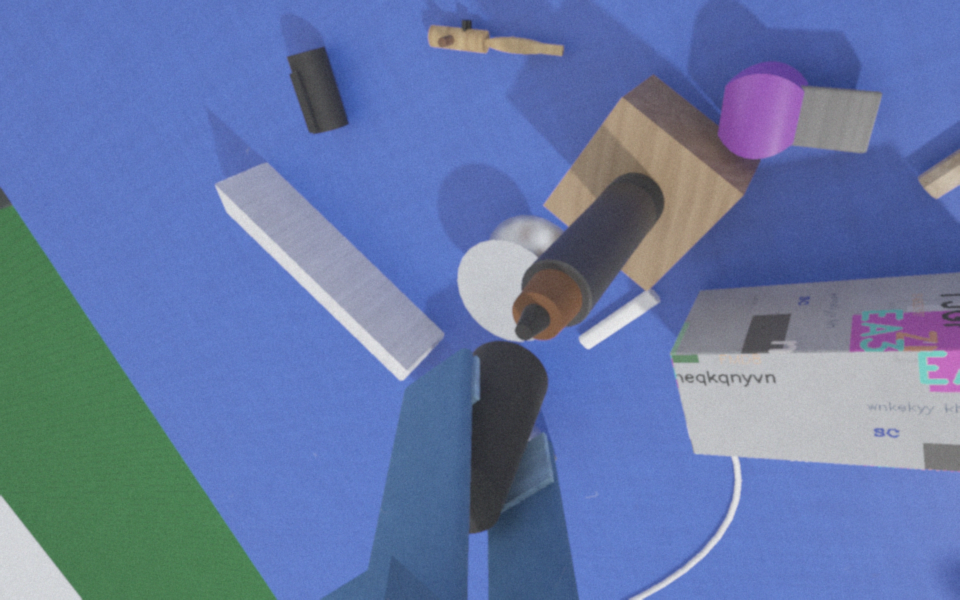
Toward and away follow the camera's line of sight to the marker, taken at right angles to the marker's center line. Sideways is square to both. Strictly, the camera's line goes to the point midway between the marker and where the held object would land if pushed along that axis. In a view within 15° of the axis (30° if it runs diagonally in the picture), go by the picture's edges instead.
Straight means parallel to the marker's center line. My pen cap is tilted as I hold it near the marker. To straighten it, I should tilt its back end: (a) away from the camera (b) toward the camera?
a

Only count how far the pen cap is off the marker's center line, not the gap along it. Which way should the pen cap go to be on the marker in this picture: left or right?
left

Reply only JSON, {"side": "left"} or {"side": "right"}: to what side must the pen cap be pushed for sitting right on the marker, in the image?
{"side": "left"}

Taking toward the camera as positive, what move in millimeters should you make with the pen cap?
-3.3 mm

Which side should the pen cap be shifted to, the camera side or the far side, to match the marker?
The far side, 3.3 mm.

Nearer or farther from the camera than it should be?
nearer

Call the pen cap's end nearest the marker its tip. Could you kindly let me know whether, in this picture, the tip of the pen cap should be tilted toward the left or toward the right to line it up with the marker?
The tip should be tilted toward the right.
